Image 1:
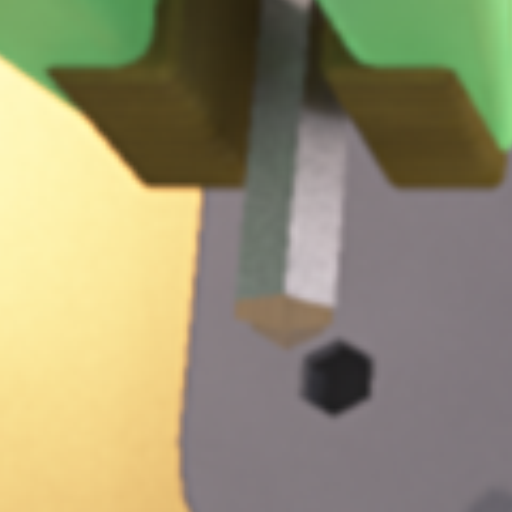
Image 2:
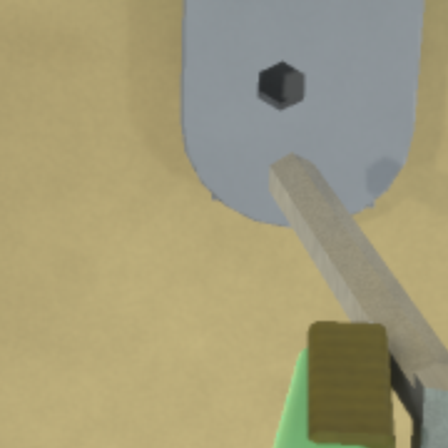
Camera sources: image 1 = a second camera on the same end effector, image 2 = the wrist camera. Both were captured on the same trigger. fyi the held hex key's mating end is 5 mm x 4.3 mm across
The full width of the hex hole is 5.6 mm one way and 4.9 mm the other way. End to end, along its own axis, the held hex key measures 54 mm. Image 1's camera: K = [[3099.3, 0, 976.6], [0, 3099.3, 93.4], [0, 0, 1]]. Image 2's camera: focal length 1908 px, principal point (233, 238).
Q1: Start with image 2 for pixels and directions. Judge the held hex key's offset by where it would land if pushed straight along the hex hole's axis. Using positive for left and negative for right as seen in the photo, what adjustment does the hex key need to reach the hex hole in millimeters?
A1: +1 mm
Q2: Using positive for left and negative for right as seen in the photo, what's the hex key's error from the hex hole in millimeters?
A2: -1 mm
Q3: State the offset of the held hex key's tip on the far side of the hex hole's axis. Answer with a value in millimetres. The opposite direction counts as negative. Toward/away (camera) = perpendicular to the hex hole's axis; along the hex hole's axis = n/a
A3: 1
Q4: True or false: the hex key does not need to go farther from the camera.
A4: True
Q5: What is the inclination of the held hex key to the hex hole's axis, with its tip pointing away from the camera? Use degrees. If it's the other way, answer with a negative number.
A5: 5
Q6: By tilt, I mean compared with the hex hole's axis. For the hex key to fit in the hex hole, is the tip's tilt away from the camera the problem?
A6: Yes
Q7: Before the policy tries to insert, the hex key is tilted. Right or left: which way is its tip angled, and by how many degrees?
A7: Left, 13 degrees
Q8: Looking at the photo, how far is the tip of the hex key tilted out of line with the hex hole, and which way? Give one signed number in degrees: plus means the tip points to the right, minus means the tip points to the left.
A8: -13°
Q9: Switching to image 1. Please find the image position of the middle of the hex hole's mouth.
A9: (336, 377)
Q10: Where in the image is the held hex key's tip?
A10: (289, 314)
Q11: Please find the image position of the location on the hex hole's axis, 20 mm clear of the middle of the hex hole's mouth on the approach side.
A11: (273, 300)
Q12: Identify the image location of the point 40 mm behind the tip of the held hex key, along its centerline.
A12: (307, 50)
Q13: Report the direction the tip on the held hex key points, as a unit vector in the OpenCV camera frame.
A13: [-0.22, 0.39, 0.89]
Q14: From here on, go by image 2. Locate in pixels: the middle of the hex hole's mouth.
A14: (281, 86)
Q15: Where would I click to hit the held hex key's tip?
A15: (290, 175)
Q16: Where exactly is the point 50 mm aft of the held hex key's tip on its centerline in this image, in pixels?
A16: (441, 401)
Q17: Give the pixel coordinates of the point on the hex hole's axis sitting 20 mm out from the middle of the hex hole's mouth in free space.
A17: (278, 161)
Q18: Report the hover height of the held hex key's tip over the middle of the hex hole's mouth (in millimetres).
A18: 21 mm
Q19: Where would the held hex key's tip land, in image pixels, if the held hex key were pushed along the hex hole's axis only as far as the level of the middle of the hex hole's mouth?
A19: (292, 96)
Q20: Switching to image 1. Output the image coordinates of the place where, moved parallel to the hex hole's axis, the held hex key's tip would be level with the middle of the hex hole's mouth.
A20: (353, 393)
